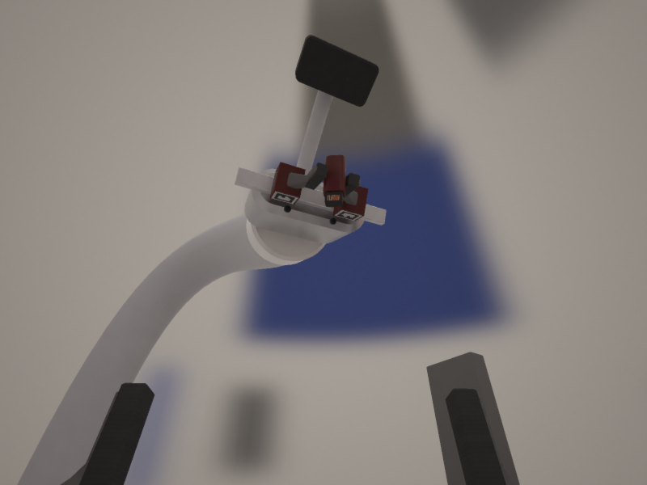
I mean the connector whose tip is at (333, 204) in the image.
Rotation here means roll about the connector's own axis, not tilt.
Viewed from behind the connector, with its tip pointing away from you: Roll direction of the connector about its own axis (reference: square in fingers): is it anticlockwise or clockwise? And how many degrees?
Clockwise, 28 deg
